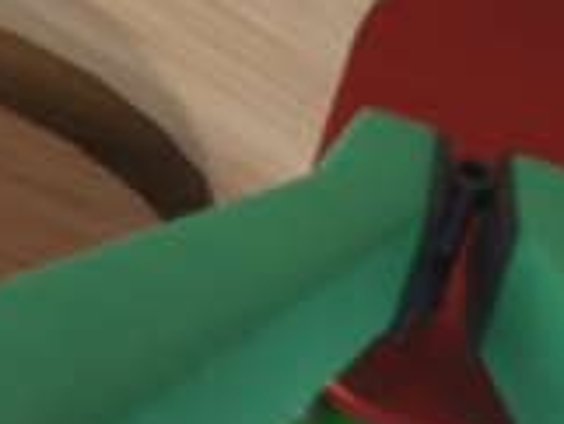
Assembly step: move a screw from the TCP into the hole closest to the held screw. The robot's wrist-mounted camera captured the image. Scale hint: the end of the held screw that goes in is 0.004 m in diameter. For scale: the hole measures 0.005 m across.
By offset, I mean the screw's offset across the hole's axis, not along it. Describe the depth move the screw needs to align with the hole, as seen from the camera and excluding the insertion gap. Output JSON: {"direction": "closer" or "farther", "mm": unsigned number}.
{"direction": "farther", "mm": 1.7}
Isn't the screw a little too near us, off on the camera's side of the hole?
Yes
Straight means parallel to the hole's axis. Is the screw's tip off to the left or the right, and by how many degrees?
The left, 8°
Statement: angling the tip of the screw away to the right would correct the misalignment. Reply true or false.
true
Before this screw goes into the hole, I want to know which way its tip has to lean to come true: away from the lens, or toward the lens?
Away from the lens
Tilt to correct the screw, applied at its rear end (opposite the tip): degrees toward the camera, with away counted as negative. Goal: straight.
10°
